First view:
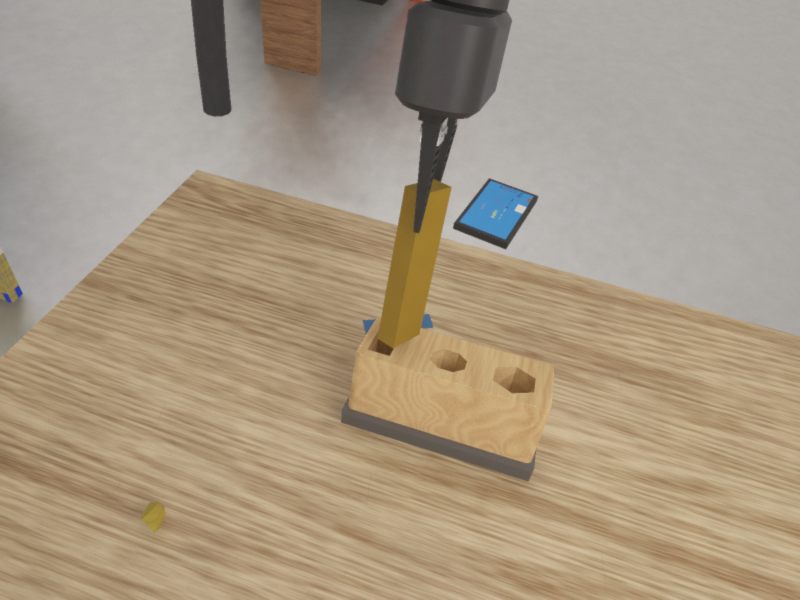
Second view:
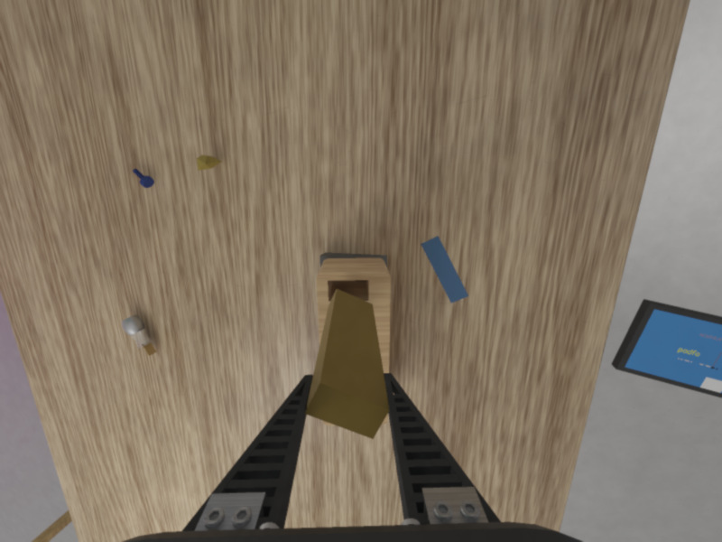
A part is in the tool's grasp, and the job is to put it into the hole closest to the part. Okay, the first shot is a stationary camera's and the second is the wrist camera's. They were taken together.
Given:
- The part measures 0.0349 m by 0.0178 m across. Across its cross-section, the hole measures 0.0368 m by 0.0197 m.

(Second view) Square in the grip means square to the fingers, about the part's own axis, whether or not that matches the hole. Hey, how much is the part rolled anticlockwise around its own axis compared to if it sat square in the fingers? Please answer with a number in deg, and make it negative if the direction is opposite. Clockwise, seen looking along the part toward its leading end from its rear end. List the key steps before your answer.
Across its leading end, its midline runs from x=332, y=297 to x=368, y=312
Square in the fingers, that would run from x=330, y=305 to x=370, y=304
So it's rolled about 25° clockwise
Final answer: -25
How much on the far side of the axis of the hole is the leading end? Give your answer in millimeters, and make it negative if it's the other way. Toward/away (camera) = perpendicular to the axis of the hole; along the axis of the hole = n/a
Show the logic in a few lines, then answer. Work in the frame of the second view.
The second view: leading end at x=350, y=305, hole at x=348, y=290
The first view: leading end at x=398, y=336, hole at x=384, y=341
Let g be the gap along the axis, d the offset away from the second view's camera, and s the offset to the right in the second view
s ≈ 2.4 mm
In the second view it looks 12.5 mm out along the axis: 0.32 g + 0.95 d - 0.01 s = 12.5
In the first view it looks 6.5 mm out along the axis: 0.84 g - 0.13 d + 0.53 s = 6.5
Solving: g = 7.9 mm, d = 10.5 mm
Final answer: 10.5
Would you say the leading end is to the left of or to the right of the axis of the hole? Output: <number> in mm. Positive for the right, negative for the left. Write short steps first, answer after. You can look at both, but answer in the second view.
Leading end at x=350, y=305, hole at x=348, y=290
Gap along the axis ≈ 7.9 mm
Pushed straight in, it lands at x=350, y=301
Its miss has a component of 2.6 px to the right
Scale that way ≈ 1.1 px/mm
Offset = 2.6 / 1.1 = 2.4 mm
Final answer: 2.4
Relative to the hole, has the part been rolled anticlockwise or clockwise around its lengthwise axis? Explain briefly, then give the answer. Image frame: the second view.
Across its leading end, its midline runs from x=332, y=297 to x=368, y=312
Matched to the hole, that would run from x=330, y=305 to x=370, y=304
So it's rolled about 25° clockwise
Final answer: clockwise
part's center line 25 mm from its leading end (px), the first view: x=403, y=311
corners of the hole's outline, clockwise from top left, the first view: x=379, y=328, x=401, y=334, x=389, y=356, x=367, y=349
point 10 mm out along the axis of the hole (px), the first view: x=386, y=332
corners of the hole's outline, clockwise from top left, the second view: x=327, y=280, x=368, y=280, x=368, y=300, x=328, y=301
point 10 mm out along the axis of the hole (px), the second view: x=348, y=294
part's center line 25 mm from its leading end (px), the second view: x=350, y=316
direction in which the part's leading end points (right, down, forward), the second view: [-0.02, -0.26, 0.97]
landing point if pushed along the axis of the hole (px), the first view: x=397, y=344
